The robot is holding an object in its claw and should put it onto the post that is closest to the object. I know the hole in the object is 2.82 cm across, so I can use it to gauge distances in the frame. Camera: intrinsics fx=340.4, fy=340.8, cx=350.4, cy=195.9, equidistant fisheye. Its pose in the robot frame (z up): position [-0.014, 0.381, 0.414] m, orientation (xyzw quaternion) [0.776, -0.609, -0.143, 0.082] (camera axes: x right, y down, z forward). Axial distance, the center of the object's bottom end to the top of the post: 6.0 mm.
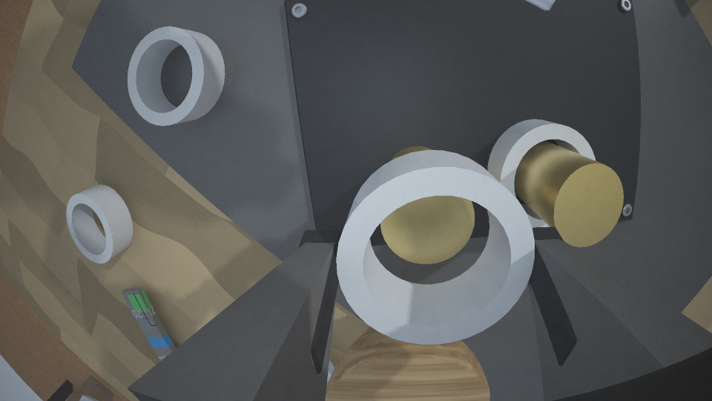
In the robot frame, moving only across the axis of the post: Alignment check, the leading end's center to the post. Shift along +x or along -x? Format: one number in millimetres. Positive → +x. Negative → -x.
0
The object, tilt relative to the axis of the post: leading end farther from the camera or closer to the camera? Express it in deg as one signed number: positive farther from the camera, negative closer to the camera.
0
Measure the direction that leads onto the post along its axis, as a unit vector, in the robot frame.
[0.00, 0.00, -1.00]
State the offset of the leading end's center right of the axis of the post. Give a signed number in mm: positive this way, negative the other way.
0
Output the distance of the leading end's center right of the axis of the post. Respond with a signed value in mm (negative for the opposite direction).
0
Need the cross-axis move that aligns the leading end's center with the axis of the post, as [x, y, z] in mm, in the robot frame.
[0.1, 0.0, 0.0]
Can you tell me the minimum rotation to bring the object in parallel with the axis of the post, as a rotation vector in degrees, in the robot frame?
[0, 0, 0]
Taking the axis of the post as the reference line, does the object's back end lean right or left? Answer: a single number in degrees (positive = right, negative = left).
0
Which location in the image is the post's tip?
(428, 221)
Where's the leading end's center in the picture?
(430, 232)
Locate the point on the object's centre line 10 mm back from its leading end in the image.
(434, 252)
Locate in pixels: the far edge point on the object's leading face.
(445, 298)
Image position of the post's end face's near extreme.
(416, 176)
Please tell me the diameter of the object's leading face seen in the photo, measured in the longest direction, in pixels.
162
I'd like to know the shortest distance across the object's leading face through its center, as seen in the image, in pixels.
149
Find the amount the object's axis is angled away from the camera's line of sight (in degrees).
24
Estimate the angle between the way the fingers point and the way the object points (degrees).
13
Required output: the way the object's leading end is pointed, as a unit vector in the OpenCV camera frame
[0.12, -0.30, 0.95]
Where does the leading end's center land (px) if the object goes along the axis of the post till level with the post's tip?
(428, 222)
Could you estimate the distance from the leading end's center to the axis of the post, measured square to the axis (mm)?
0
